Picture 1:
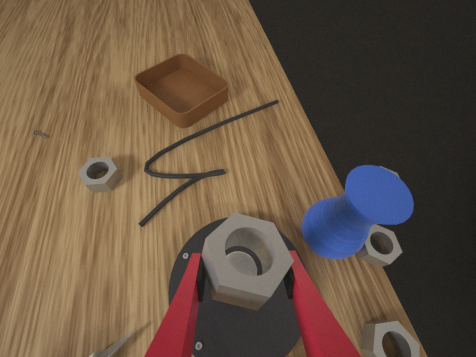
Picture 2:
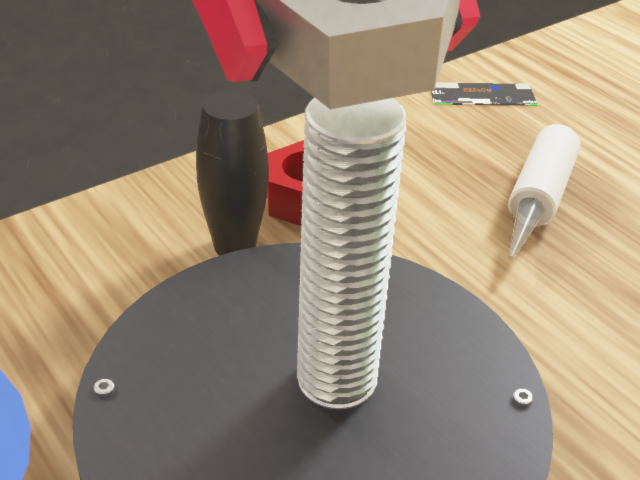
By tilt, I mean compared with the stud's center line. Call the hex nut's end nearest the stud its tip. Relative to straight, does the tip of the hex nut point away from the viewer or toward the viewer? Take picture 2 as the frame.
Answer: away
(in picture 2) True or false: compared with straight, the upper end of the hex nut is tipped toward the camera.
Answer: True
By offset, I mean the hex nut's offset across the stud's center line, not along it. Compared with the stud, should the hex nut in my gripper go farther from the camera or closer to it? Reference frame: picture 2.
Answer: It should go closer to the camera.
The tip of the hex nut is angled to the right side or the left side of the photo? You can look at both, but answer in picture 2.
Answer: It is angled to the right side.
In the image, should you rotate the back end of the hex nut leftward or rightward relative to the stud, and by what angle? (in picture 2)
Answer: Rightward, 2°
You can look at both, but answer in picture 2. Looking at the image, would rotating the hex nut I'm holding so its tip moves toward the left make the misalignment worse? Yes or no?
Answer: No
